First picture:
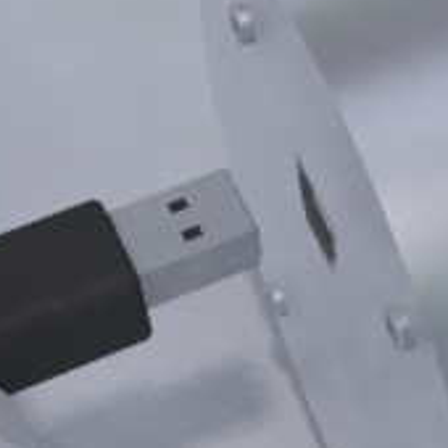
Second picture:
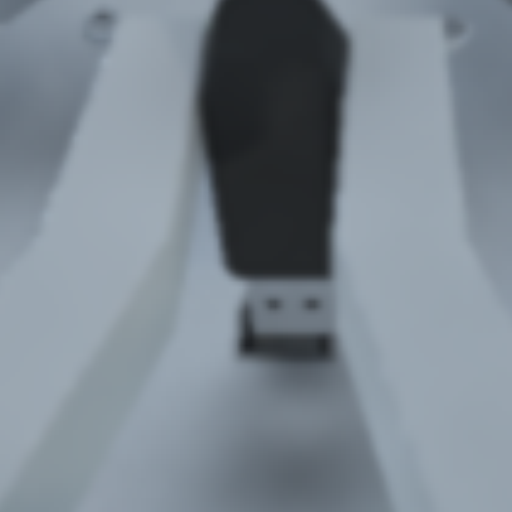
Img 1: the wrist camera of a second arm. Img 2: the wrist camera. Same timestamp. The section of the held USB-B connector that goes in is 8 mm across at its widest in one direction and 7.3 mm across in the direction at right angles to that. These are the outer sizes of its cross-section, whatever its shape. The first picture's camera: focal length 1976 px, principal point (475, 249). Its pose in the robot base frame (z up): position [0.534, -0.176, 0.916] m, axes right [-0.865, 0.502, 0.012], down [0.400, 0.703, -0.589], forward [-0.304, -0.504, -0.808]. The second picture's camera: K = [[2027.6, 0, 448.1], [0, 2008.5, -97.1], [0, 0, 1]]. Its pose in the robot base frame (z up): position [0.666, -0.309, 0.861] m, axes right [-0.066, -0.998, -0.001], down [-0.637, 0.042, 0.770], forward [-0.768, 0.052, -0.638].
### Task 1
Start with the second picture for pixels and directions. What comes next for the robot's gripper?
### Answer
Move the held USB-B connector 1.3 mm left and 1.6 mm away from the camera. Then push it straight in.
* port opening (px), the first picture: (317, 218)
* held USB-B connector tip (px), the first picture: (246, 220)
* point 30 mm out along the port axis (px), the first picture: (12, 324)
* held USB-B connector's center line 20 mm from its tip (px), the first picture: (44, 299)
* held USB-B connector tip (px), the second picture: (298, 299)
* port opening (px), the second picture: (286, 318)
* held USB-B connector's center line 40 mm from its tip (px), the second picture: (270, 49)
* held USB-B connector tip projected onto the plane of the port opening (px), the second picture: (300, 331)
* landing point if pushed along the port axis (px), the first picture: (310, 198)
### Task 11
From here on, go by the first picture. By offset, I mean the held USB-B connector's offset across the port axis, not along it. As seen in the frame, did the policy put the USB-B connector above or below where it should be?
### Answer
Above
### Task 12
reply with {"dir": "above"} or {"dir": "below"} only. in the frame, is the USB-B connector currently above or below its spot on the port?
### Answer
{"dir": "above"}
